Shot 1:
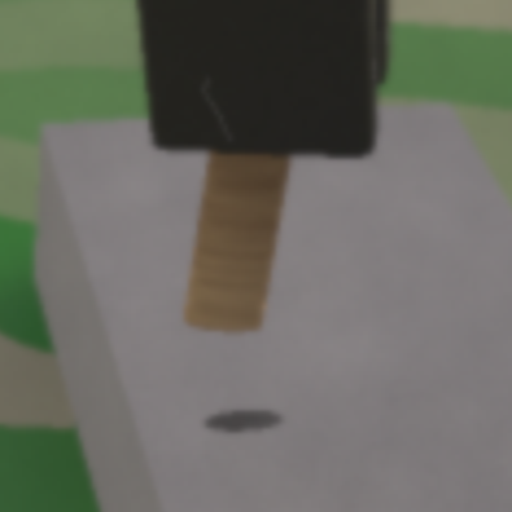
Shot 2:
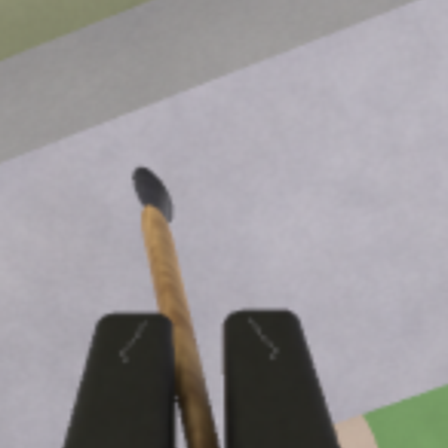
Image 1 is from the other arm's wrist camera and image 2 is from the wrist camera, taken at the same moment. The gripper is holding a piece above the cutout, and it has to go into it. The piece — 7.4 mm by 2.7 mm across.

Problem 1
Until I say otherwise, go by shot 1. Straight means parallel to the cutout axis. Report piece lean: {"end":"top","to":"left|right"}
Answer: {"end":"top","to":"right"}
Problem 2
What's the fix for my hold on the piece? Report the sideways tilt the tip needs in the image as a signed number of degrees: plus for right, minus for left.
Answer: 3°
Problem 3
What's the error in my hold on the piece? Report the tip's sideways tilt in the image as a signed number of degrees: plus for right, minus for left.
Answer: -3°
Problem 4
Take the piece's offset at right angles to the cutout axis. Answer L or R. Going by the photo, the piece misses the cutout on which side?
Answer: L
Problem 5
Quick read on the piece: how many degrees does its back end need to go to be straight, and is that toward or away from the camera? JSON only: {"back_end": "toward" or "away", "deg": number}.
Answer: {"back_end": "toward", "deg": 5}
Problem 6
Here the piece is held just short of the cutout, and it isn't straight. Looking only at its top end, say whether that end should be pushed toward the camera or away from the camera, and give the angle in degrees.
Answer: Toward the camera, 5°
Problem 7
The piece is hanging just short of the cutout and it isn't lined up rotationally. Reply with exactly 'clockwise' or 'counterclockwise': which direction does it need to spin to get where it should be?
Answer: counterclockwise
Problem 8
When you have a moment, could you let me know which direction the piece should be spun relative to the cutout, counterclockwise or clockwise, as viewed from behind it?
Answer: Counterclockwise
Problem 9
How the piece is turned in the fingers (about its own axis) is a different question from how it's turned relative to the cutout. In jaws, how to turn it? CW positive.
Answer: +14°
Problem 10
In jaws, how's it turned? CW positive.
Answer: -14°
